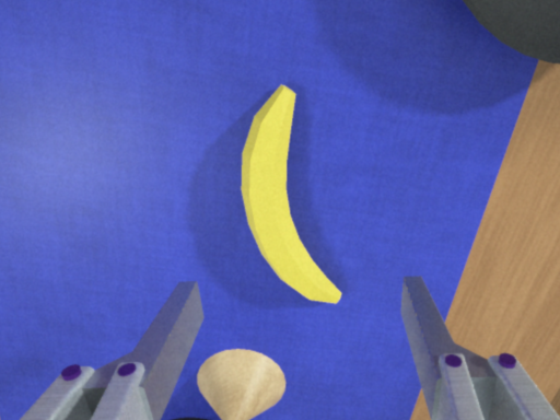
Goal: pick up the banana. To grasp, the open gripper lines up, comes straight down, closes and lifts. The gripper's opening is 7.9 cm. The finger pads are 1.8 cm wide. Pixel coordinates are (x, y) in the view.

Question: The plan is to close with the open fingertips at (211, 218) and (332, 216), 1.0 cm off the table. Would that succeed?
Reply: Yes.
